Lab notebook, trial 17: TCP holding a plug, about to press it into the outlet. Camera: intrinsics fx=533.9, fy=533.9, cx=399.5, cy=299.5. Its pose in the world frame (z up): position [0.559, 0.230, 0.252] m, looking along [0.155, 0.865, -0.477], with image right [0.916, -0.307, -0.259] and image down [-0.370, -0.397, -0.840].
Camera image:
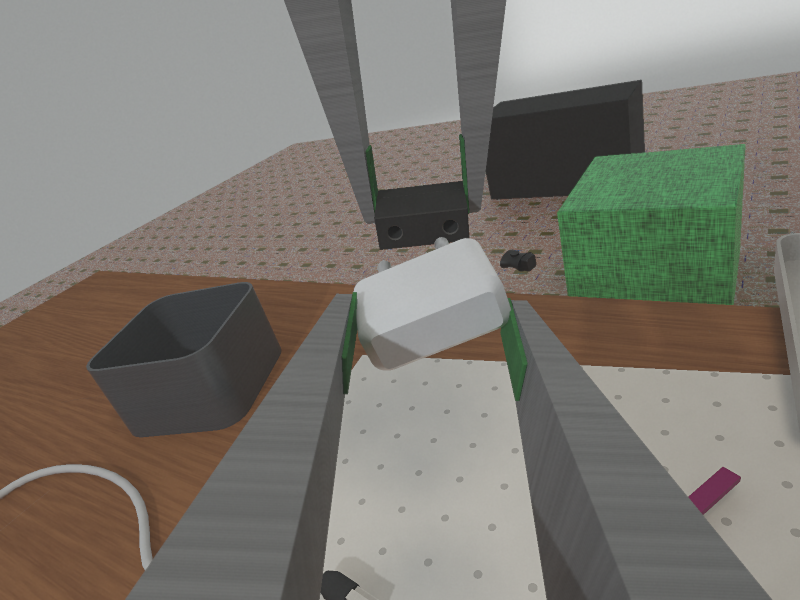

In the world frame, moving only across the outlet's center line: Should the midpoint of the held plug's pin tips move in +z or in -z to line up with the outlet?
-z
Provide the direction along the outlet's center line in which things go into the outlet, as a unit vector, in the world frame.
[0.36, 0.93, 0.07]
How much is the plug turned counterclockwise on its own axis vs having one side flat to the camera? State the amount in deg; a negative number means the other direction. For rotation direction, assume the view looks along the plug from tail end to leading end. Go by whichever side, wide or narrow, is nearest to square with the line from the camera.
4.5
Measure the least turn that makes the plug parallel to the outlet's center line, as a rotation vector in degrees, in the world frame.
[0, 1, -9]
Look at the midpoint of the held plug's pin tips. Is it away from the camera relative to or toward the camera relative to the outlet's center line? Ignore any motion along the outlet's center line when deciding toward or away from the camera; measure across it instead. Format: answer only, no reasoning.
Toward
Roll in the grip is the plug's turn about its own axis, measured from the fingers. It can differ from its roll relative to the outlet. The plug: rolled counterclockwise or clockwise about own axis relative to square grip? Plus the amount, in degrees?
Counterclockwise, 23.1°
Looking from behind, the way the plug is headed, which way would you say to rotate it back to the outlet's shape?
Clockwise.
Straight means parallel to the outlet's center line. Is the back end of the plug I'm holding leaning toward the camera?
Yes.
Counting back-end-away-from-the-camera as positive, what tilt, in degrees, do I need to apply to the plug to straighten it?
2.1 degrees
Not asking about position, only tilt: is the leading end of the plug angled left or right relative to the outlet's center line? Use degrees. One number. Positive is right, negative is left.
-8.7
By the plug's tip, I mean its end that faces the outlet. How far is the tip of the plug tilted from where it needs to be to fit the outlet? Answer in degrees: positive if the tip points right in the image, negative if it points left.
-8.7°
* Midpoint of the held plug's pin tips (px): (412, 254)
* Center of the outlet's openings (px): (422, 229)
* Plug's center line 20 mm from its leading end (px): (423, 286)
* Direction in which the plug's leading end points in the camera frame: [-0.13, -0.52, 0.84]
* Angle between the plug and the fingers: 9.0°
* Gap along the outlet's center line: 18.7 mm
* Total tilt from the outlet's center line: 9.0°
